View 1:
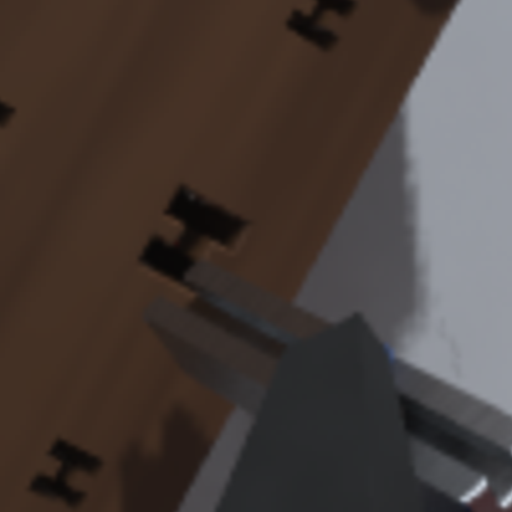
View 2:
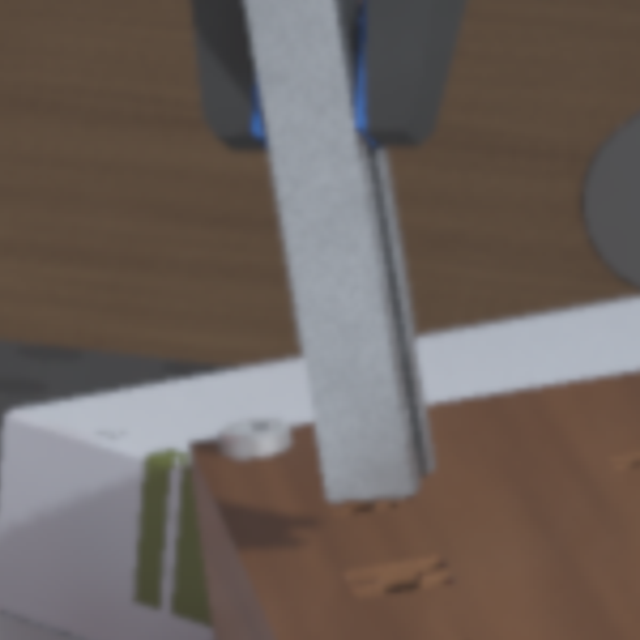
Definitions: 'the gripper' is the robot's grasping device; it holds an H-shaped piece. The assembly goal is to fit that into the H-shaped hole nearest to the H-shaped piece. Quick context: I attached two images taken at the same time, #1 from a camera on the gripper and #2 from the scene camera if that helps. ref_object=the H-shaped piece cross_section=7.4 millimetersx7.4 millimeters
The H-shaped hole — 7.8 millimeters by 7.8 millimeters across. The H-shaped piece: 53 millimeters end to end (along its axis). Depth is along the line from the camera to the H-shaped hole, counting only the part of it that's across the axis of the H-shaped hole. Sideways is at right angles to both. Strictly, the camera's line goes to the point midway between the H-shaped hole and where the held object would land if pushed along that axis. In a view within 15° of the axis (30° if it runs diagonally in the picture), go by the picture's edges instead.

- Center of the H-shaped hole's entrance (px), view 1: (194, 244)
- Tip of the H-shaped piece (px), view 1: (192, 315)
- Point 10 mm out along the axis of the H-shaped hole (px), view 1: (240, 269)
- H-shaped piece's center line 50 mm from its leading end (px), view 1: (500, 488)
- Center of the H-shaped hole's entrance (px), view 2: (399, 577)
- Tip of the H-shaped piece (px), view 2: (382, 486)
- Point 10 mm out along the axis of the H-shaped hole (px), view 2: (385, 465)
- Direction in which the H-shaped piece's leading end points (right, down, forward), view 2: [0.22, 0.93, 0.29]
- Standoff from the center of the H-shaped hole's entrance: 7 mm
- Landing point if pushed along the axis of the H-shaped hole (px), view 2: (391, 559)
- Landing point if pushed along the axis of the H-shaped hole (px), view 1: (163, 297)

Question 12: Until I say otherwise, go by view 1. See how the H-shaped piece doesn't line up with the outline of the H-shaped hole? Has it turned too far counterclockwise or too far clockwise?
clockwise

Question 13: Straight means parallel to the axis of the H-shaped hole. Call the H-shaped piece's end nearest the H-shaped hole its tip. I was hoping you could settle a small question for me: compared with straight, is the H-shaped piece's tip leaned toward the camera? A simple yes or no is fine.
Yes

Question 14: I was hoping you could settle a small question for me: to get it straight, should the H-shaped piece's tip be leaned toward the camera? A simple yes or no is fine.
No

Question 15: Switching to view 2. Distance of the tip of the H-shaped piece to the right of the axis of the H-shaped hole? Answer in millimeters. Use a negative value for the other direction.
0
